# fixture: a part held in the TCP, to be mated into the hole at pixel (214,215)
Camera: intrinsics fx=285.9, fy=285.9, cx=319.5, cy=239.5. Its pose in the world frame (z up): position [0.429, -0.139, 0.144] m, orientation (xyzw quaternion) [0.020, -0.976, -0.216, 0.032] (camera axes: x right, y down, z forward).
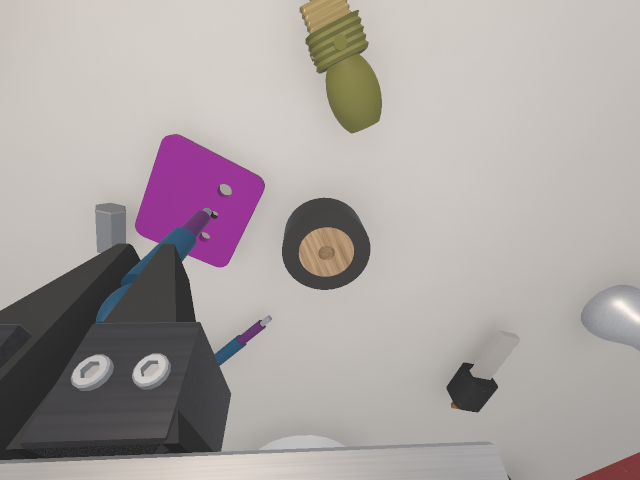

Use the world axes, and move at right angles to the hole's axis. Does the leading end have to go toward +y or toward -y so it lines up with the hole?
+y
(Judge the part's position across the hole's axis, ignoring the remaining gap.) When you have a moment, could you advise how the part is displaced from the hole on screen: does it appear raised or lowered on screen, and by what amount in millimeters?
Raised, 9.8 mm
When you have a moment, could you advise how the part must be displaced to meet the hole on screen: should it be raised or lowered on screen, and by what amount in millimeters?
Lowered, 9.8 mm
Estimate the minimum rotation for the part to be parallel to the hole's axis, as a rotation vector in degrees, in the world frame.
[0, 0, 0]
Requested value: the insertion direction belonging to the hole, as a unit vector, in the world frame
[0.00, 0.00, -1.00]
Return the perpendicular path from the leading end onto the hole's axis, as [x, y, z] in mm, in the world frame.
[4.7, 10.1, 0.0]
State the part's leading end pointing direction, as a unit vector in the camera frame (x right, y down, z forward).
[-0.05, -0.43, 0.90]
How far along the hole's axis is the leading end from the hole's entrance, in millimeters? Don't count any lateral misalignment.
23.1 mm
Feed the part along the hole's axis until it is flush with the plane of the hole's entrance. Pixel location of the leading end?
(221, 195)
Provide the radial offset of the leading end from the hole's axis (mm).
11.2 mm
